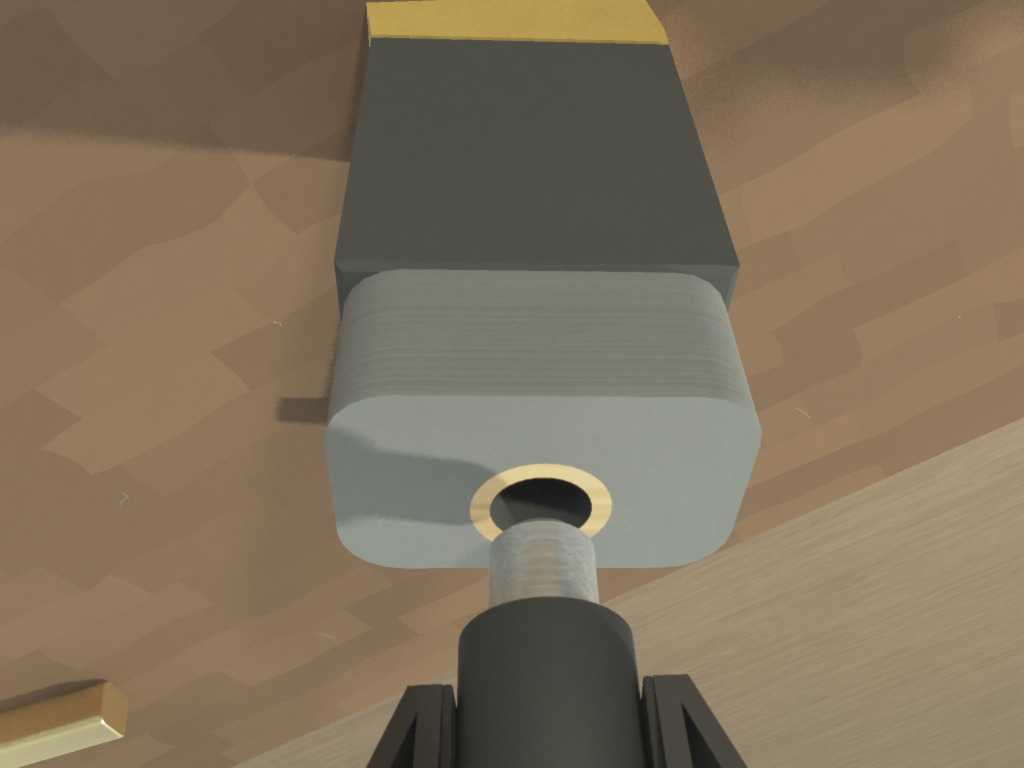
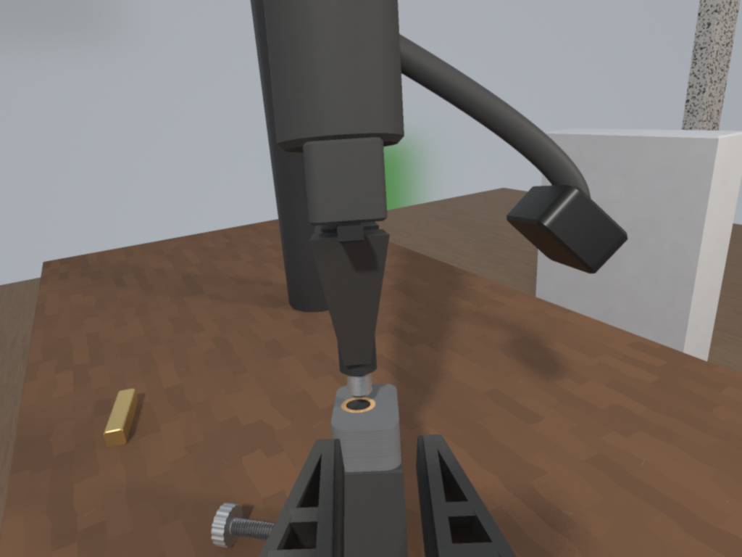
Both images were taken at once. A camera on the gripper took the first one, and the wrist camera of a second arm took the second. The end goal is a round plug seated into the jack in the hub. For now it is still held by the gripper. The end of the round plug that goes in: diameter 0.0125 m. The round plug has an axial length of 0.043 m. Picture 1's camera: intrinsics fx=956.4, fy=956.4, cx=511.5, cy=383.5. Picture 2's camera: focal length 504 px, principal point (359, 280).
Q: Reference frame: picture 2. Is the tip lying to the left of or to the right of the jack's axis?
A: Right
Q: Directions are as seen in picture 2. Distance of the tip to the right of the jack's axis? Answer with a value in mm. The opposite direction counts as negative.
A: +1.3
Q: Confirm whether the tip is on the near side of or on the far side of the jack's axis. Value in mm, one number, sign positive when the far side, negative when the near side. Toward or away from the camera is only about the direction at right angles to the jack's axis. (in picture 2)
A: +0.3
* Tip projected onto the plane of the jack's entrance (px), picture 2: (360, 404)
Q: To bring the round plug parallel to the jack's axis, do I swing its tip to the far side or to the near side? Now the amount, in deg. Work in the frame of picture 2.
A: Far side, 0.6°
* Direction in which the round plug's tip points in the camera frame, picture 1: [-0.02, -0.70, 0.71]
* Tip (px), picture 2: (360, 394)
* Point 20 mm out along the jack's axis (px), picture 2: (355, 368)
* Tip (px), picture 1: (540, 539)
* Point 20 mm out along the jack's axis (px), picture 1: (550, 654)
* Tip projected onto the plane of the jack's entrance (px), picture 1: (538, 503)
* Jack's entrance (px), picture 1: (540, 509)
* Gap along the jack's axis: 5.5 mm
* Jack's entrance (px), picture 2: (358, 404)
